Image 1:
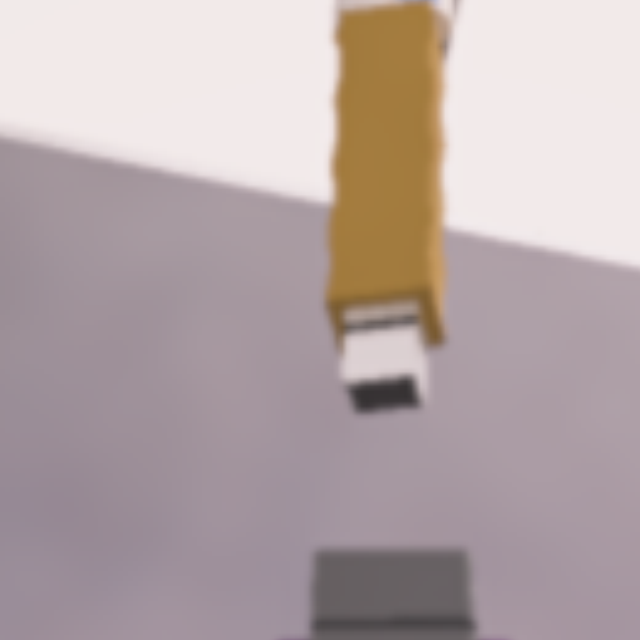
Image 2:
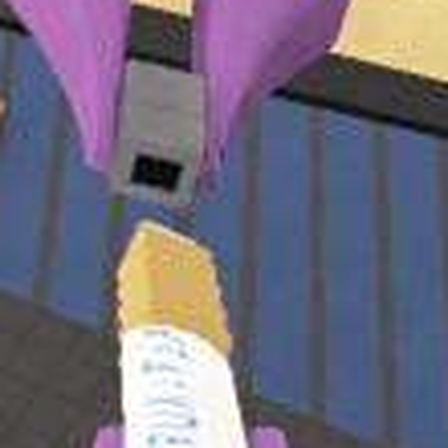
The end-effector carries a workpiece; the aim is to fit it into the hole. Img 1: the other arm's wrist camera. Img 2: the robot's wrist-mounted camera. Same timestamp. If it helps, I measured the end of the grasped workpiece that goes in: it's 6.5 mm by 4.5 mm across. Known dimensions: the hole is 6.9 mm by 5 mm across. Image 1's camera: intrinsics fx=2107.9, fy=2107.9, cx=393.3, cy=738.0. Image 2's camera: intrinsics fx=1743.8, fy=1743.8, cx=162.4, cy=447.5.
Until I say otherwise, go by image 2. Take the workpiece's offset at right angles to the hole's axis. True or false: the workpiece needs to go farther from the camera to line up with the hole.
True

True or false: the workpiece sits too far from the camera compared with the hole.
False

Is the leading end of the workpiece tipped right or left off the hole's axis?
left

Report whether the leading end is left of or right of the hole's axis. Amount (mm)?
1.1 mm right

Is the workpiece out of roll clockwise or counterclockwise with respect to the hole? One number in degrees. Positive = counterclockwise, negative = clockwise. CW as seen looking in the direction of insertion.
-11

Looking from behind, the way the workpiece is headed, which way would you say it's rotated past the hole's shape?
Clockwise.

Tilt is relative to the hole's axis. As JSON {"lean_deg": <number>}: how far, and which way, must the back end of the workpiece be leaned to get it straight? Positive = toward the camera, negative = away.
{"lean_deg": -17}

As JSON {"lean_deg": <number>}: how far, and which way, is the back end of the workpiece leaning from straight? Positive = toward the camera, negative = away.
{"lean_deg": 17}
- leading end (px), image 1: (384, 394)
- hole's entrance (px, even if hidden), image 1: (391, 599)
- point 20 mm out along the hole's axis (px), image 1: (389, 461)
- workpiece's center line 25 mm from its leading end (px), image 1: (388, 192)
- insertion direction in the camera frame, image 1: [0.01, 0.65, -0.76]
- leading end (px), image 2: (162, 245)
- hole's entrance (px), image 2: (156, 173)
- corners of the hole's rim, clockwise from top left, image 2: (137, 152), (184, 163), (175, 193), (128, 182)
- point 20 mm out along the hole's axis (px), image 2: (153, 247)
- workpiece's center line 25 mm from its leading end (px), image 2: (169, 301)
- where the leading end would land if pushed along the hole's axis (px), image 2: (165, 151)
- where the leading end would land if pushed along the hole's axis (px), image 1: (387, 562)
